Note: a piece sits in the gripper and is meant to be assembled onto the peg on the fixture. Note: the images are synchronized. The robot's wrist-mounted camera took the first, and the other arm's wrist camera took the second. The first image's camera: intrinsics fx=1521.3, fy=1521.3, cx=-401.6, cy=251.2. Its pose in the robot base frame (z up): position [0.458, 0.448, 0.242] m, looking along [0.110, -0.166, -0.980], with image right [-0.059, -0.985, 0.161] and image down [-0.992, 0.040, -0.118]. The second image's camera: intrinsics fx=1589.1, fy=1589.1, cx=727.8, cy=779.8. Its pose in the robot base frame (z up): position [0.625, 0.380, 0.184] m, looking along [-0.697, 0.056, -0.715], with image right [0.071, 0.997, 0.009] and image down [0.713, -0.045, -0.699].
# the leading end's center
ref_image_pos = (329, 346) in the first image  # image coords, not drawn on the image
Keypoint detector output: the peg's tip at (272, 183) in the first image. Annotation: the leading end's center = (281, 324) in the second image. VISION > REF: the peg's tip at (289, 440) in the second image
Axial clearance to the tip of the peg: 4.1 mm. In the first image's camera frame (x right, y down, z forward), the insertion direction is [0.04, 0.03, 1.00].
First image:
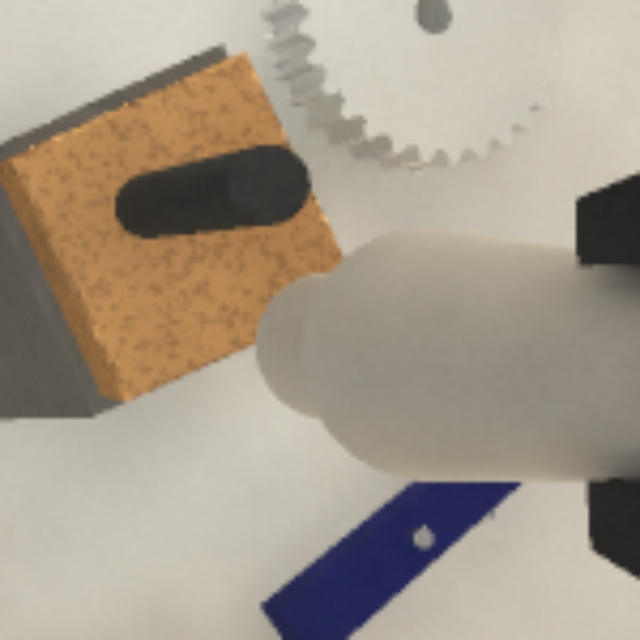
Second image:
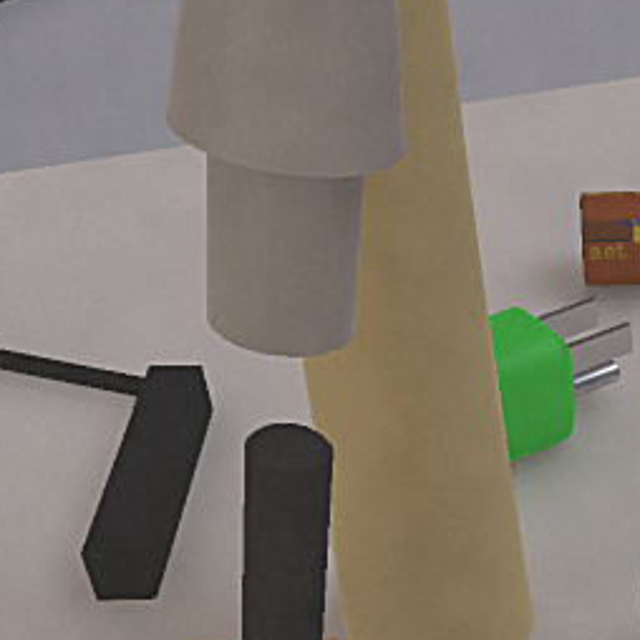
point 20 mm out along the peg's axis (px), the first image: (354, 169)
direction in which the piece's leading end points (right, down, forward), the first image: [0.04, 0.03, 1.00]
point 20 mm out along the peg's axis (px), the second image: (296, 259)
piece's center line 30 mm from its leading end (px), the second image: (290, 45)
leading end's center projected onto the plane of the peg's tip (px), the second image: (280, 357)
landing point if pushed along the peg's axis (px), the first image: (313, 344)
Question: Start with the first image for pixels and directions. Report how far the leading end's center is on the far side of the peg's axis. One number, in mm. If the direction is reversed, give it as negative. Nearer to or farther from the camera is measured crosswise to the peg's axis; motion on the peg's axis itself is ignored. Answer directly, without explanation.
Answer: 3.4
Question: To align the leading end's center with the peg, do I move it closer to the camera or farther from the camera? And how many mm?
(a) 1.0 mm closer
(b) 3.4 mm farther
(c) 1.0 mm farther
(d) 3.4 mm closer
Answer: d
